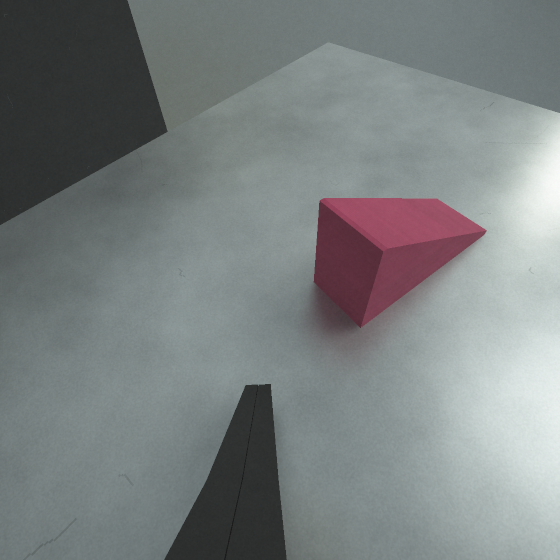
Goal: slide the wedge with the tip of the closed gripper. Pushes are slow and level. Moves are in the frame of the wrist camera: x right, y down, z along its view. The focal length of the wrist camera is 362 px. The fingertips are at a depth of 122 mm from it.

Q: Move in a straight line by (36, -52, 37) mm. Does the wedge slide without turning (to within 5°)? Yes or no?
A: No
